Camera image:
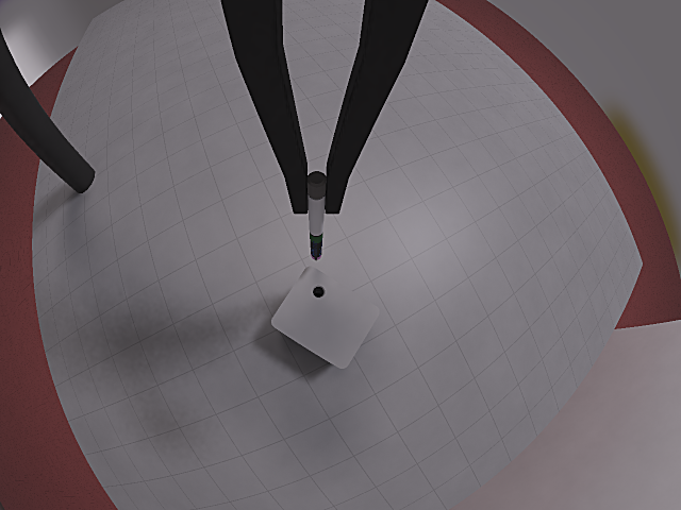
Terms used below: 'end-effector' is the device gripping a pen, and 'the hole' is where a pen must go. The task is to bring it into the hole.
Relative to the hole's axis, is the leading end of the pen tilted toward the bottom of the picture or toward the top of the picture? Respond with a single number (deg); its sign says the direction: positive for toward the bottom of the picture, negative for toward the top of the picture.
3
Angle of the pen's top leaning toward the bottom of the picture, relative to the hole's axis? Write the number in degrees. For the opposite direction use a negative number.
-3
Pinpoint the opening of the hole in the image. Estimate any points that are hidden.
(318, 291)
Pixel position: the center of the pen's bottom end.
(316, 260)
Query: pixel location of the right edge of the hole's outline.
(324, 292)
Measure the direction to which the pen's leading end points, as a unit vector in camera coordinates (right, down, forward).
[-0.09, 0.31, 0.95]
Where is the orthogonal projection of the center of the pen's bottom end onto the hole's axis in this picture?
(318, 290)
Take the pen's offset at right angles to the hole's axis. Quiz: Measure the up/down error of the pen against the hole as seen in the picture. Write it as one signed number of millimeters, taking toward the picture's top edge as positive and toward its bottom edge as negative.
+23.6 mm
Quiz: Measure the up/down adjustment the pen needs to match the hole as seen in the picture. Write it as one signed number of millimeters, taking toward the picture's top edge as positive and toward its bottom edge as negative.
-23.6 mm
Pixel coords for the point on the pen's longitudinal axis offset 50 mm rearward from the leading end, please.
(316, 236)
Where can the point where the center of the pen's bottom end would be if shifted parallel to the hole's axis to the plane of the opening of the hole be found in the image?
(316, 263)
